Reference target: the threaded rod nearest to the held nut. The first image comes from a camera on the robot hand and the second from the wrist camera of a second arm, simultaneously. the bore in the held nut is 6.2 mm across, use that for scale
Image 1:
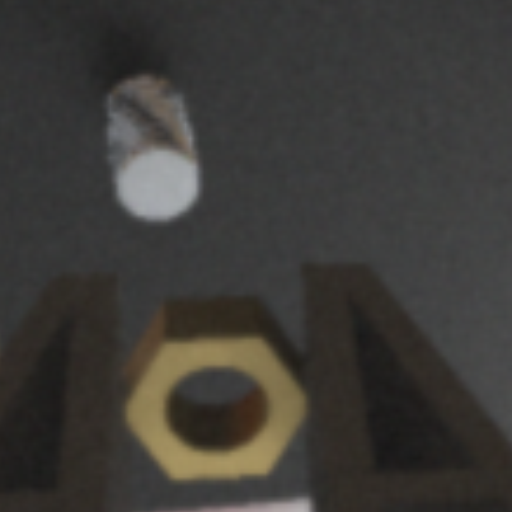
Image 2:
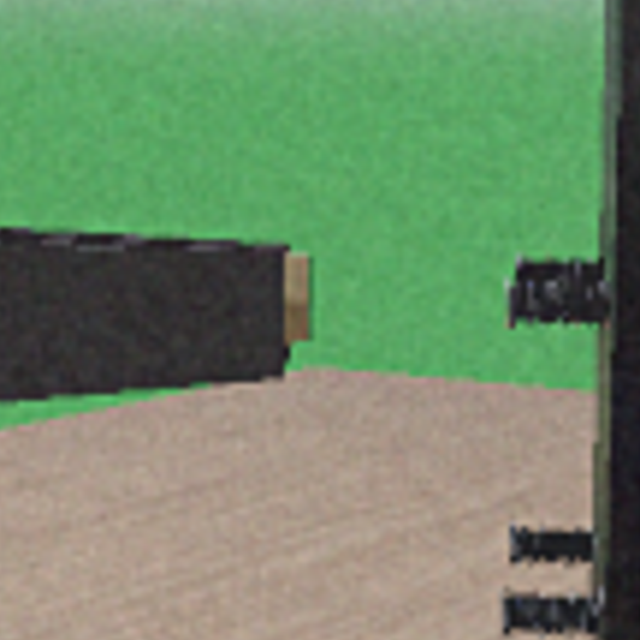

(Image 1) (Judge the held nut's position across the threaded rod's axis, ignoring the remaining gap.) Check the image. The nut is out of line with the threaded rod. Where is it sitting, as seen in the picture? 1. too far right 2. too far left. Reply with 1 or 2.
1
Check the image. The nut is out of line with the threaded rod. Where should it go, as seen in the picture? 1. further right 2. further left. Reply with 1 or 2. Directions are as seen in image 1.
2
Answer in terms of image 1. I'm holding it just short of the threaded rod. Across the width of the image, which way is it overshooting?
To the right.
